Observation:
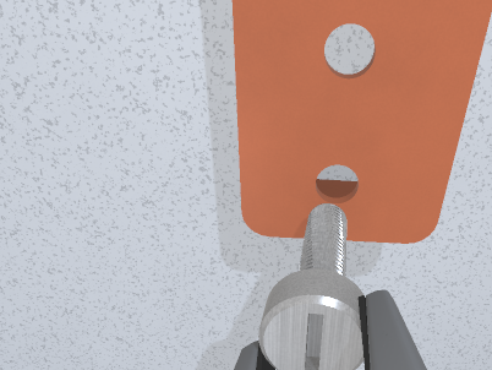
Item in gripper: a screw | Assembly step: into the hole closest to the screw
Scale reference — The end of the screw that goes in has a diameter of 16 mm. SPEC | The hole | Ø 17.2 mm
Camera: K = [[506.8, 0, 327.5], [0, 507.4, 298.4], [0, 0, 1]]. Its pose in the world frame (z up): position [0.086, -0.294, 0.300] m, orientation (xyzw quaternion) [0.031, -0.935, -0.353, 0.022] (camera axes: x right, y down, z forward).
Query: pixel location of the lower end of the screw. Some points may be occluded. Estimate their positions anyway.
(327, 220)
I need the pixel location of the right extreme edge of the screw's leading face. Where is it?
(345, 220)
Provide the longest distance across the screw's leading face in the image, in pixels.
36
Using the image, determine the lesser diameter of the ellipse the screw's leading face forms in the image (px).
33
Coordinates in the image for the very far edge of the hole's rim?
(337, 203)
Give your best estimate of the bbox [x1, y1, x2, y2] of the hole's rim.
[315, 164, 358, 203]
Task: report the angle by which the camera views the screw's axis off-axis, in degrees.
25.2
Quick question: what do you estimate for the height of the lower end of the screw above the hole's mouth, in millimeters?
10.0
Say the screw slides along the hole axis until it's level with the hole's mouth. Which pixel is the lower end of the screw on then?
(327, 207)
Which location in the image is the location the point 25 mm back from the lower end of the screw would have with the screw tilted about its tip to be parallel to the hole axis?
(328, 258)
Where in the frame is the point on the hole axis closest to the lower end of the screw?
(337, 197)
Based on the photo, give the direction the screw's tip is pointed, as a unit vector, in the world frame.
[-0.08, 0.13, -0.99]
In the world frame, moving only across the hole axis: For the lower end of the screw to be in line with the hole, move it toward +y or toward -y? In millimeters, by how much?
10.7 mm -y
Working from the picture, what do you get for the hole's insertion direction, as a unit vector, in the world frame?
[0.00, 0.00, -1.00]
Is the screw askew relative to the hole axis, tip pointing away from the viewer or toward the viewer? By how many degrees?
7.8° away
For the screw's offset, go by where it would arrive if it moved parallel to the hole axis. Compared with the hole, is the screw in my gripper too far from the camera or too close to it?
It's too far from the camera.
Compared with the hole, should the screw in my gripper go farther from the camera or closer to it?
It should go closer to the camera.
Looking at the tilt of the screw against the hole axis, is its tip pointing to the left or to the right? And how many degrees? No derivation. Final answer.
3.4° right
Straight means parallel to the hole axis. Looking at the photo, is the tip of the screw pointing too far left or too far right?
It's pointing too far right.
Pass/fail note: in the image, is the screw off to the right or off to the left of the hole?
Off to the left
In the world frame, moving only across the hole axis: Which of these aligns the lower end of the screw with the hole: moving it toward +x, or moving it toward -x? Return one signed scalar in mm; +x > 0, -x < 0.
-3.2
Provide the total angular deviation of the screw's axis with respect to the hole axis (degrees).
8.5
